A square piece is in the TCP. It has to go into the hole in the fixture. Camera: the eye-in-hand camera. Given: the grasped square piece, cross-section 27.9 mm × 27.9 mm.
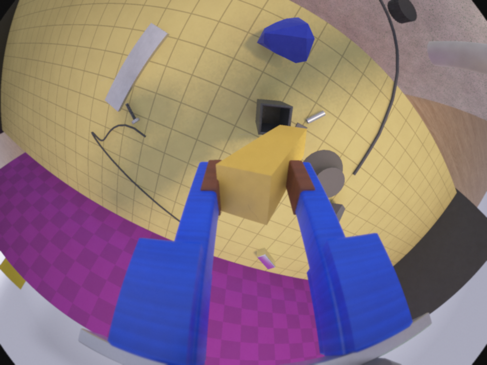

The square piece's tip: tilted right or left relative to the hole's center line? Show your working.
Tip at (292, 139)
50 mm back along its center line: (279, 154)
If it were straight, that would be at (306, 158)
The difference has a component of 25.9 px left
At about 1.23 px/mm, that's 25.9 / 1.23 = 21.1 mm
Its back end leans asin(21.1 / 50) = 25° that way, so its tip points right
=> Right
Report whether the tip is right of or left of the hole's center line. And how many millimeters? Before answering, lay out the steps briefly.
Tip at (292, 139), hole at (275, 120)
Gap along the axis ≈ 13.5 mm
Pushed straight in, it lands at (289, 136)
Its miss has a component of 14.9 px right
Scale that way ≈ 0.91 px/mm
Offset = 14.9 / 0.91 = 16.4 mm
=> 16.4 mm right
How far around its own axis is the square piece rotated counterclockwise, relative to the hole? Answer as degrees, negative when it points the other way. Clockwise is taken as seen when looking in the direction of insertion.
3
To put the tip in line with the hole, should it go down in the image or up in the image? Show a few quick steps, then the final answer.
Tip at (292, 139), hole at (275, 120)
Gap along the axis ≈ 13.5 mm
Pushed straight in, it lands at (289, 136)
Its miss has a component of 15.3 px down in the image
Scale that way ≈ 0.9 px/mm
Offset = 15.3 / 0.9 = 17.0 mm
=> Up
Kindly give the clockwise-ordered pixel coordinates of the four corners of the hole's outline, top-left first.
(263, 106), (290, 108), (287, 134), (261, 132)
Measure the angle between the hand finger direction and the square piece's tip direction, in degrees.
28
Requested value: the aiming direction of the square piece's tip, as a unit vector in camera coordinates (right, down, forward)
[0.44, -0.44, 0.78]
